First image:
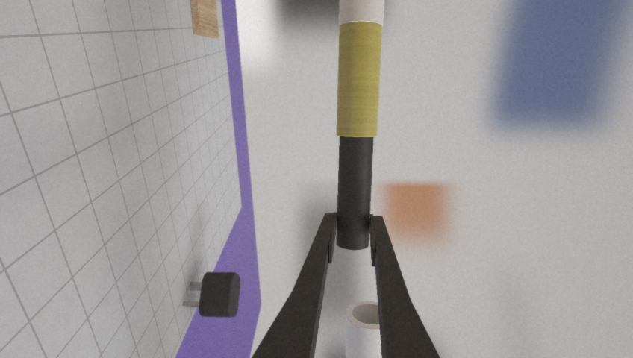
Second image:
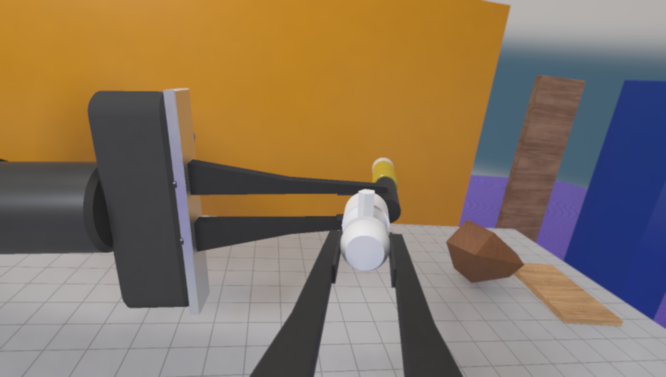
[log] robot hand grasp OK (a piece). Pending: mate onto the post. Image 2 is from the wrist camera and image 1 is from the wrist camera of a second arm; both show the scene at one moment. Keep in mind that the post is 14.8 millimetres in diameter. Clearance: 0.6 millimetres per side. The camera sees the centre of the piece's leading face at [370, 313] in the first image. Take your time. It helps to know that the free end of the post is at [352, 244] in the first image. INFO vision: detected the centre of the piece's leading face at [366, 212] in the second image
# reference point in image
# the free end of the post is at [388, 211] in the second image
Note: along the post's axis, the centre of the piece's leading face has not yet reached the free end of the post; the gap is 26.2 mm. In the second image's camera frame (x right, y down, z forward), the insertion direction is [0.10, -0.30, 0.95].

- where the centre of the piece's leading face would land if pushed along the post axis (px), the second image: [367, 195]
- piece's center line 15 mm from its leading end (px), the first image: [370, 345]
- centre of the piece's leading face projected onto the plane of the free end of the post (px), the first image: [373, 255]
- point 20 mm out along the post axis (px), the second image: [389, 225]
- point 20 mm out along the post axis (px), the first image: [350, 285]
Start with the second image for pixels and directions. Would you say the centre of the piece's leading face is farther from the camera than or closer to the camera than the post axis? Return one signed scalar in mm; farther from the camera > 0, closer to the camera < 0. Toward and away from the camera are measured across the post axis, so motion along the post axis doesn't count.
-10.1
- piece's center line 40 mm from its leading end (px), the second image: [365, 245]
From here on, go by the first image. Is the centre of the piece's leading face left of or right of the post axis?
right
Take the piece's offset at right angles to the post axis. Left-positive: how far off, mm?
-9.4 mm
